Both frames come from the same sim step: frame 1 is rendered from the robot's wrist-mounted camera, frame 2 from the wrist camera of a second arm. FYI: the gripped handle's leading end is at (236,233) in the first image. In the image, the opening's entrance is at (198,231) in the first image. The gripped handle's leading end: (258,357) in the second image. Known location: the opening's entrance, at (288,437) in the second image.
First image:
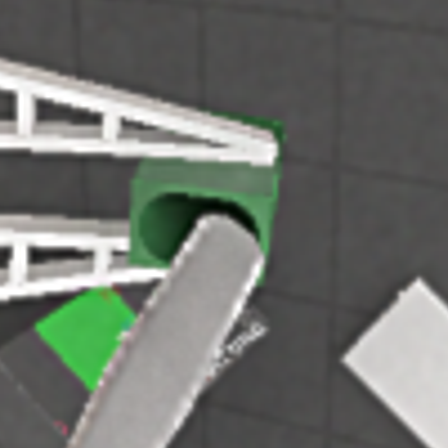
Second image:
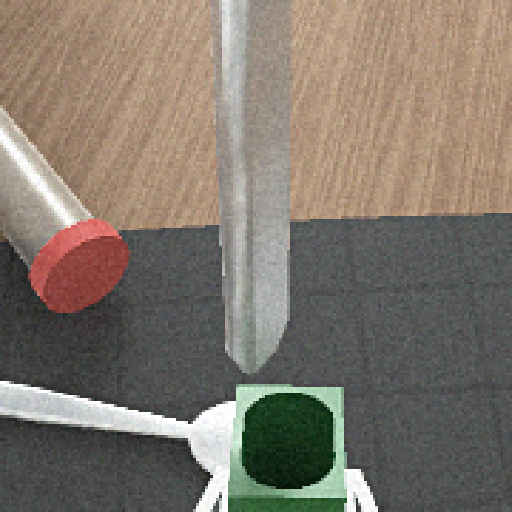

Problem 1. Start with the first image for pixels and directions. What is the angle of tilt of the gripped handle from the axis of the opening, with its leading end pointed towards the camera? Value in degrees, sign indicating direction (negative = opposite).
+1
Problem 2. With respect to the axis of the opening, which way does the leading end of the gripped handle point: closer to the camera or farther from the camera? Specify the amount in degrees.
1° closer
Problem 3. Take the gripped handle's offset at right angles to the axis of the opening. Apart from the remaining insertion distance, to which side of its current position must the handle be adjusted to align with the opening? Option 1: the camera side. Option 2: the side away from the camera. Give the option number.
2
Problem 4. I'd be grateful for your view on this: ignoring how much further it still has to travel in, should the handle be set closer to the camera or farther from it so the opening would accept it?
farther
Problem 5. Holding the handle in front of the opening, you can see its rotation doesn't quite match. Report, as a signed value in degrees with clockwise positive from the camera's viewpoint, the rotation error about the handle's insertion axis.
+29 degrees
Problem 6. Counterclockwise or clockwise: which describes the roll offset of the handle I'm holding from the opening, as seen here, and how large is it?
Clockwise, 29°.
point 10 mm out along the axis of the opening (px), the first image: (190,257)
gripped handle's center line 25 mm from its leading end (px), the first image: (196,303)
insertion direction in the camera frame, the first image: [0.26, -0.51, 0.82]
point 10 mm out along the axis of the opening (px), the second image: (288,375)
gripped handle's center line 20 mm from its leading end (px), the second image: (256,226)
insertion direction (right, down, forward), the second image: [0.00, 0.76, 0.65]
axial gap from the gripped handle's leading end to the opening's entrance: 8.1 mm
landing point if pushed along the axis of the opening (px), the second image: (259,406)
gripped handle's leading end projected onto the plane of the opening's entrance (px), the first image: (241,213)
